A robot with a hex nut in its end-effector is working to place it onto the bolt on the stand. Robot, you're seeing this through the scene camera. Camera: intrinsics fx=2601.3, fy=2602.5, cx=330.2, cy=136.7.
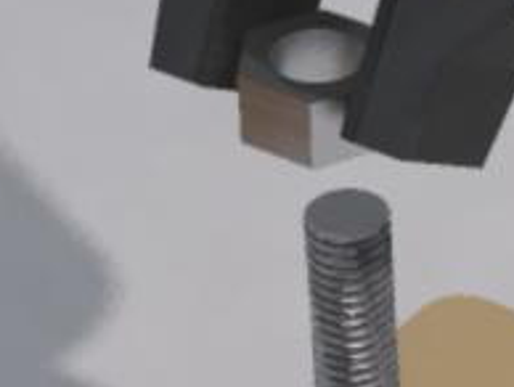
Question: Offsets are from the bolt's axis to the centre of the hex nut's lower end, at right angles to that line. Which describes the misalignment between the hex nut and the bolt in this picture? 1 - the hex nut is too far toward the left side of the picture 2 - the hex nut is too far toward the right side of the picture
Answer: 1
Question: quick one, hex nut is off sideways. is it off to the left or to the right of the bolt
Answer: to the left
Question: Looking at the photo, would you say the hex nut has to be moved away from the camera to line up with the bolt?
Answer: Yes
